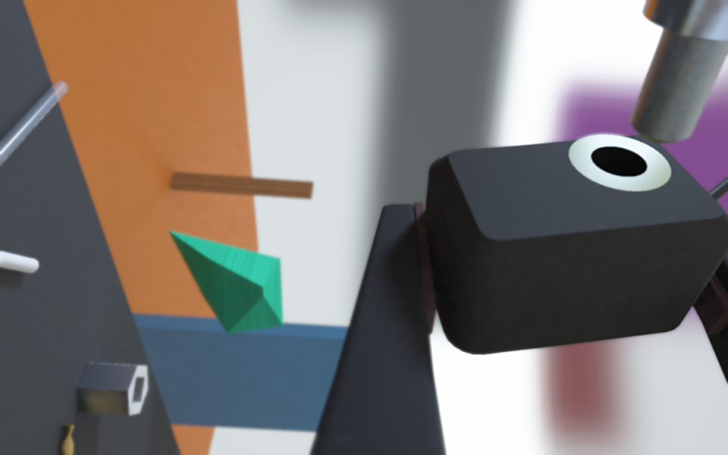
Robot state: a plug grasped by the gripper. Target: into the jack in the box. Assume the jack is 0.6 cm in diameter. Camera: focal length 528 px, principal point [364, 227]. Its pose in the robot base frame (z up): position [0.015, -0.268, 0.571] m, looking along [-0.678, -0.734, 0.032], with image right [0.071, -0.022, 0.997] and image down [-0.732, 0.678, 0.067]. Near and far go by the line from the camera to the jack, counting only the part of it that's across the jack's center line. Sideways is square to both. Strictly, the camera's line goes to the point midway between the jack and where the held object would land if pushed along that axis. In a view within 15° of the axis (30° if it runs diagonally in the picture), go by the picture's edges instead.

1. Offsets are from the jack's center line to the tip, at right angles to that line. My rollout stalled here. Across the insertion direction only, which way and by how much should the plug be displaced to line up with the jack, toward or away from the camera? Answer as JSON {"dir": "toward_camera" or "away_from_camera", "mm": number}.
{"dir": "away_from_camera", "mm": 3.6}
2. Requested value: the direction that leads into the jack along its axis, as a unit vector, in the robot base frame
[-1.00, 0.00, 0.08]
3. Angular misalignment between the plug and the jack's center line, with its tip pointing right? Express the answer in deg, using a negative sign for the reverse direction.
1
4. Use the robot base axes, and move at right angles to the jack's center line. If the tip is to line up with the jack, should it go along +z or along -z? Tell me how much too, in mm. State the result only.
-z, 0.3 mm
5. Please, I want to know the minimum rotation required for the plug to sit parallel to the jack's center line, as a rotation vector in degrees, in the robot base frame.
[0, 0, 2]
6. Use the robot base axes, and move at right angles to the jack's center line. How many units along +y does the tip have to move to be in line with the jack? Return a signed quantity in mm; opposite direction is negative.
-4.4
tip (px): [657, 133]
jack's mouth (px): [618, 161]
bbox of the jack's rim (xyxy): [590, 146, 647, 177]
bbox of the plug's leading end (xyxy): [636, 123, 679, 143]
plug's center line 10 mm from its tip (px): [698, 30]
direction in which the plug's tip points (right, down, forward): [0.01, 0.76, 0.65]
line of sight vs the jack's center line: 58°
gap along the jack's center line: 6.4 mm
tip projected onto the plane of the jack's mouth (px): [634, 185]
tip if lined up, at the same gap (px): [638, 110]
